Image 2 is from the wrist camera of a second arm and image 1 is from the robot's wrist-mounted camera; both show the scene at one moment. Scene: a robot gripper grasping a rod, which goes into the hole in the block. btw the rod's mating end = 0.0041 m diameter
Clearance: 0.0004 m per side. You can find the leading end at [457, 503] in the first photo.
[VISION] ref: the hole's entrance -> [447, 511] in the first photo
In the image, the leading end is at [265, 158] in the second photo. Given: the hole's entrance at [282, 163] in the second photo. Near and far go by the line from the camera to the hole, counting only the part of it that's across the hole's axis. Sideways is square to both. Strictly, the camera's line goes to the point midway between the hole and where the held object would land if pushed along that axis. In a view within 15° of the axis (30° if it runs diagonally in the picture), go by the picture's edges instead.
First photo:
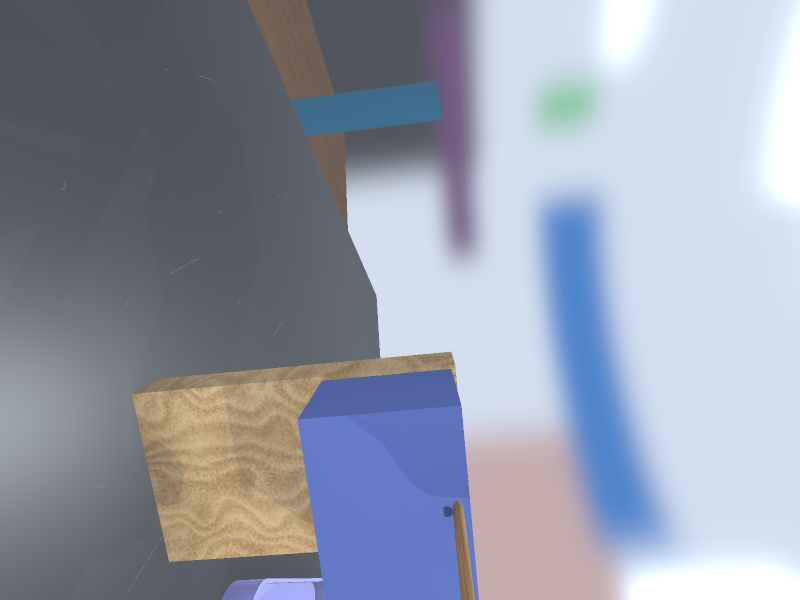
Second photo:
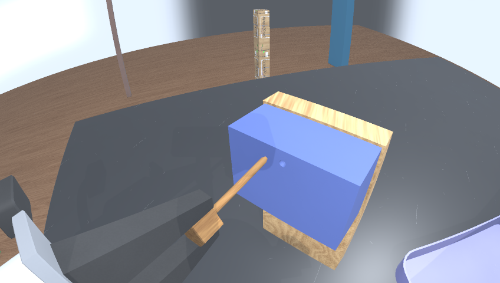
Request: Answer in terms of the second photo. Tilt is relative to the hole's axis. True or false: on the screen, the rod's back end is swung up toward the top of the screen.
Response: False

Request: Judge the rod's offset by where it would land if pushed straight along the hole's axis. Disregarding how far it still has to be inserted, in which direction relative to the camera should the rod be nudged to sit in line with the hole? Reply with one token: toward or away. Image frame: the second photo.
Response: toward

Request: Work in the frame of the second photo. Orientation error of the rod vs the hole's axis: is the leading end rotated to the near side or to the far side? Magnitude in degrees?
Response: 1 degree to the far side
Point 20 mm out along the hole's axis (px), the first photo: [451, 551]
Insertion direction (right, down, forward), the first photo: [0.04, -0.15, 0.99]
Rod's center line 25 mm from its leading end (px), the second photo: [240, 183]
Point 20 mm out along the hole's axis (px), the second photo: [262, 181]
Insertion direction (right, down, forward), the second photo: [0.64, -0.47, 0.61]
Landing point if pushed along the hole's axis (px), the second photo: [271, 153]
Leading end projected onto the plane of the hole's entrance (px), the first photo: [455, 492]

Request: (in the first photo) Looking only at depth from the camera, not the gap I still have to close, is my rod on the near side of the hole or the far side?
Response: It's on the near side.

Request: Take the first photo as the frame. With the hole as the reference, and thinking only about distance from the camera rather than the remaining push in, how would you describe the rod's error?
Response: Closer to the camera than the target

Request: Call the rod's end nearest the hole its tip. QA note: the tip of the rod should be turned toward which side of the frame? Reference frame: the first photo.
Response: Left

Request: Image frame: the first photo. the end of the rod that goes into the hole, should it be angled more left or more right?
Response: left
